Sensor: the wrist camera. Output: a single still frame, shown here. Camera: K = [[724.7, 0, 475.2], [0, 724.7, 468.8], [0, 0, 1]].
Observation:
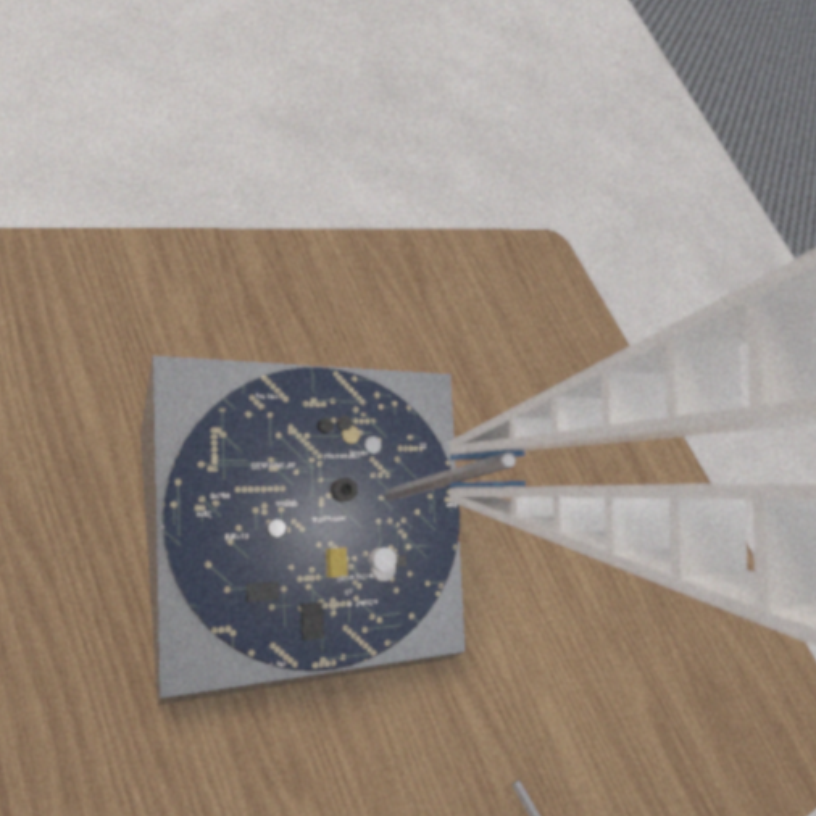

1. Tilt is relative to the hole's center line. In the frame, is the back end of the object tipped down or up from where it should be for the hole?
up
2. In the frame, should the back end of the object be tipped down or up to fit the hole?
down
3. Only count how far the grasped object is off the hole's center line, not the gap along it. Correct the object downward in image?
No
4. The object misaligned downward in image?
Yes
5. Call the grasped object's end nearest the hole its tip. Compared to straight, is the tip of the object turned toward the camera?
Yes
